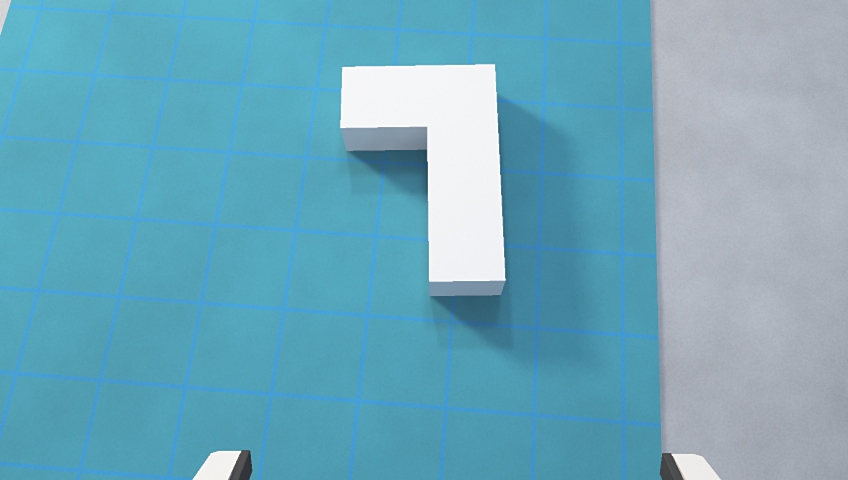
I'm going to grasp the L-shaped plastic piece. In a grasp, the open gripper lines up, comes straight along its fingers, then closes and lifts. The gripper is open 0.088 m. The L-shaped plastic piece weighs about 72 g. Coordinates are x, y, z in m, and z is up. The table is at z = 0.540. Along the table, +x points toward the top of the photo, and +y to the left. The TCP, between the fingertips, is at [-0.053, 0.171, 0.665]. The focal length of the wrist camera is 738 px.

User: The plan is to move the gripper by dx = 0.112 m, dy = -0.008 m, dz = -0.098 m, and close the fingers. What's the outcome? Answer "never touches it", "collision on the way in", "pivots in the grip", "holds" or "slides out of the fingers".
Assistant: never touches it

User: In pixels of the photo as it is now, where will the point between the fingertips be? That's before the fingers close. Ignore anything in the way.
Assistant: [465, 175]

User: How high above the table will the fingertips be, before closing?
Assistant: 0.026 m
